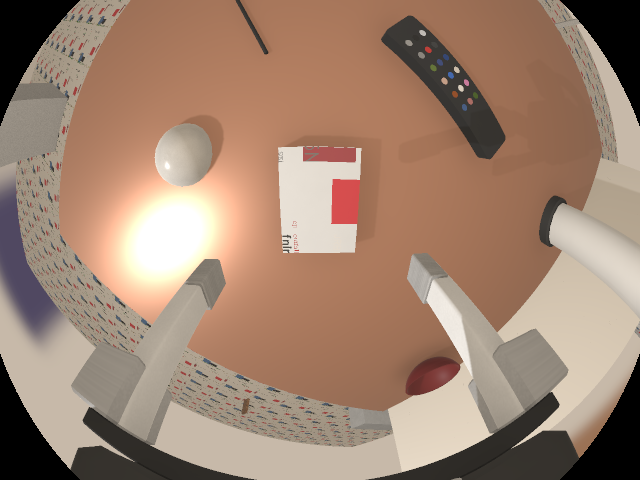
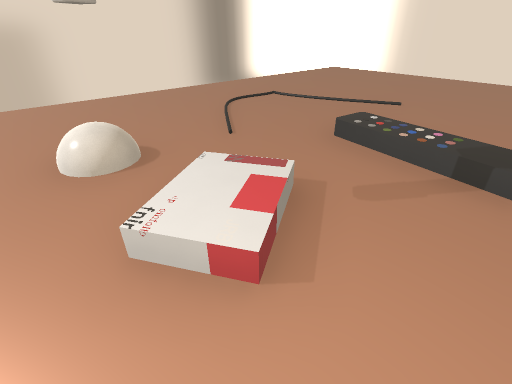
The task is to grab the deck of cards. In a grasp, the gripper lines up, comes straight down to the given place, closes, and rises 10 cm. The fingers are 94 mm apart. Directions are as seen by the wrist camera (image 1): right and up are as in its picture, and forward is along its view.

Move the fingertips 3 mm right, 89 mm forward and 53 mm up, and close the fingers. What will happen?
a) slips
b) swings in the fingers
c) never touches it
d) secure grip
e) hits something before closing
d

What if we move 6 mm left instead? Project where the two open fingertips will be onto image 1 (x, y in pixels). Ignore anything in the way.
[213, 271] and [398, 267]

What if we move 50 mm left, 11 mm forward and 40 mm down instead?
[172, 323] and [311, 334]
